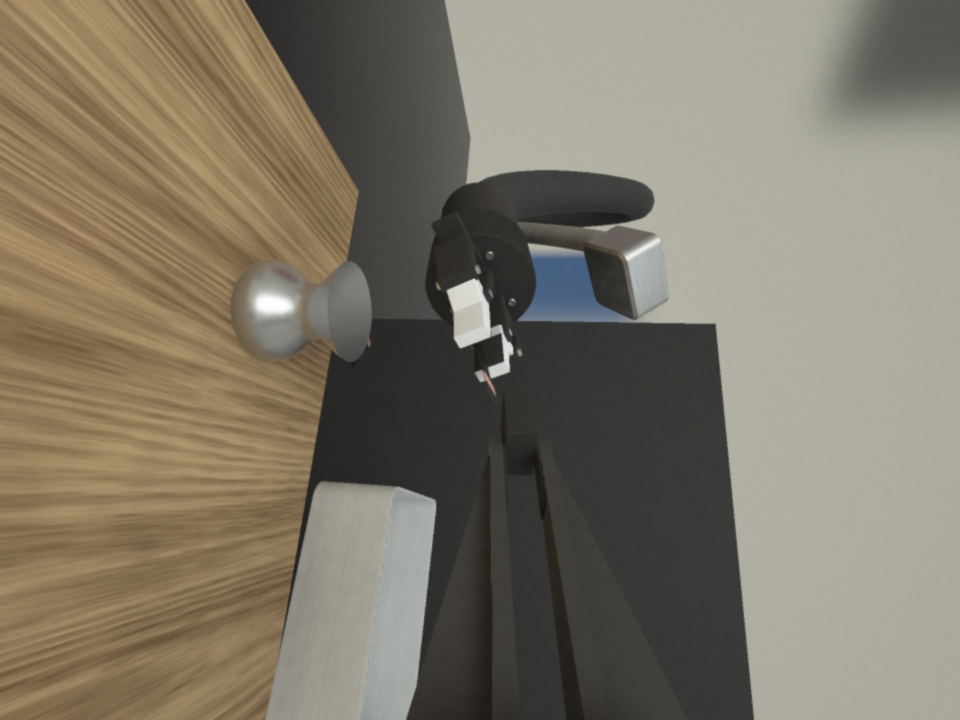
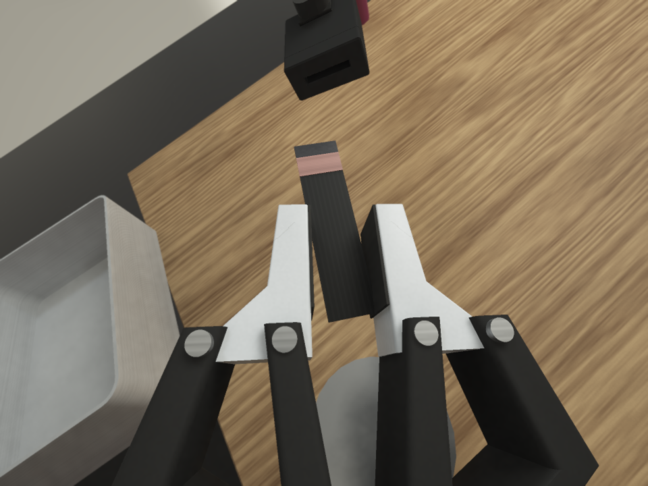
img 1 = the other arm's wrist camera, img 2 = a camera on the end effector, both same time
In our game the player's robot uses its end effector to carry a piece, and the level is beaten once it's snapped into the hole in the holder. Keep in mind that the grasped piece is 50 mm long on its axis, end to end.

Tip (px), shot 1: (492, 396)
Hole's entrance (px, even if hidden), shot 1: (515, 408)
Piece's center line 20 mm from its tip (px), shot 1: (484, 364)
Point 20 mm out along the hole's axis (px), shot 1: (512, 376)
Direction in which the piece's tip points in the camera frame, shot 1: [0.17, 0.67, -0.72]
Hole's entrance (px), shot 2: (327, 72)
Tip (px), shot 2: (314, 144)
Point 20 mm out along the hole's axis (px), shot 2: (330, 124)
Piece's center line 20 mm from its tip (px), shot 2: (328, 205)
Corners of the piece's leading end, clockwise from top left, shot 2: (293, 146), (335, 140), (335, 142), (294, 148)
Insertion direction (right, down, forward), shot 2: [-0.04, -0.91, 0.42]
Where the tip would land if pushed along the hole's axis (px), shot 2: (313, 106)
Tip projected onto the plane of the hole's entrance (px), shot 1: (493, 422)

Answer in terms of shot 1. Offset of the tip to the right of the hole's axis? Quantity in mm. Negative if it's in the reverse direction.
-9.3

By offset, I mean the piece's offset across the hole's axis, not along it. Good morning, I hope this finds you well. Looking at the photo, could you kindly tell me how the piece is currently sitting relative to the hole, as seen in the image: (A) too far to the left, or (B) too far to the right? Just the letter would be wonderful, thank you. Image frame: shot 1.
A

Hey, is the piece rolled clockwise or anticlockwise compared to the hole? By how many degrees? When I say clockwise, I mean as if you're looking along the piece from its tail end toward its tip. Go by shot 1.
Clockwise, 23°

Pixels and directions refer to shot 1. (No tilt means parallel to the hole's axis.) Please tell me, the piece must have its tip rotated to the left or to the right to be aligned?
To the left.

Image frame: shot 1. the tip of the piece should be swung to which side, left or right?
left

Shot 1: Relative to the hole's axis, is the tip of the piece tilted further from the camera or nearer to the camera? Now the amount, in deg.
Further, 7°

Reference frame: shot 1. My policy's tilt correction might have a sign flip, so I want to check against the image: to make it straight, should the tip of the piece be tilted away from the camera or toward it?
The tip should be tilted toward the camera.

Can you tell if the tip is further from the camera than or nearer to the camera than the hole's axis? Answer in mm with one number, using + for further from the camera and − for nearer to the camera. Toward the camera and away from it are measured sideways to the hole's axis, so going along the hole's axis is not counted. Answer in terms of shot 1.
7.1

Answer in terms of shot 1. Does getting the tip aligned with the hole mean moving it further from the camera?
No
